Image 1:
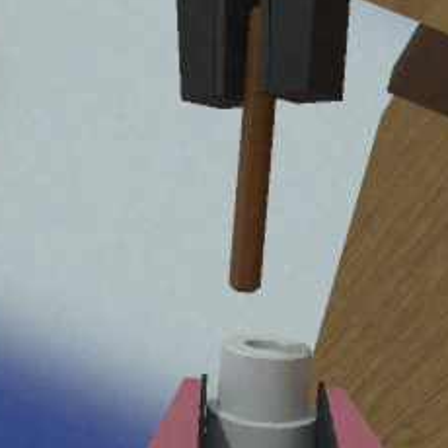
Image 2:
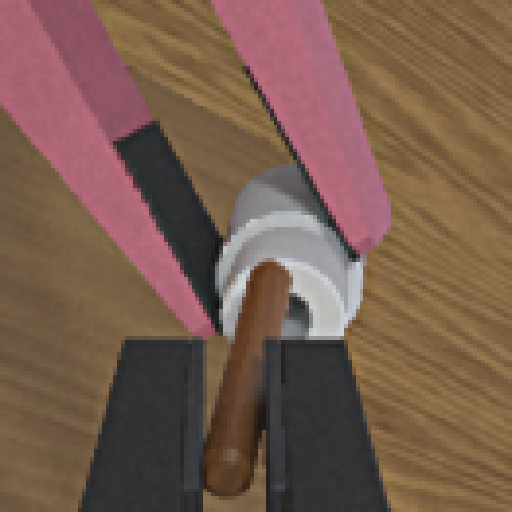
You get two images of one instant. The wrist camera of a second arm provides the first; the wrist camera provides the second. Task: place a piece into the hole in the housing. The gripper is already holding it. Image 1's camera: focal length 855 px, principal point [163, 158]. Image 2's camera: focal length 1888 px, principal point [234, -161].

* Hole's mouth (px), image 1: [266, 344]
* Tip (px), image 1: [244, 290]
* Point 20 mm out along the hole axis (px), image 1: [275, 205]
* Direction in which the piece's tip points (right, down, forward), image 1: [-0.08, 1.00, 0.05]
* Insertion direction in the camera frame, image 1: [-0.06, 1.00, 0.04]
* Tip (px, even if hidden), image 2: [271, 278]
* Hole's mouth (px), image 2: [282, 319]
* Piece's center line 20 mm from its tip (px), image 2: [249, 372]
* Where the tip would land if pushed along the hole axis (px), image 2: [278, 242]
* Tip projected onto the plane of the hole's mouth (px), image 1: [239, 355]
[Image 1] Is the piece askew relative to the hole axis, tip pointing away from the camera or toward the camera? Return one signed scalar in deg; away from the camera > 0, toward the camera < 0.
+0.4
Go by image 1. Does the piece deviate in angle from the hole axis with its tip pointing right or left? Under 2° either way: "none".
none
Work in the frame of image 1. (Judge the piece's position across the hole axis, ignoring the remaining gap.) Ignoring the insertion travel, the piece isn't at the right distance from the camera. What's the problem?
It's too close to the camera.
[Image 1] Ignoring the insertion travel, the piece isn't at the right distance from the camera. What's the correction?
Move it farther from the camera.
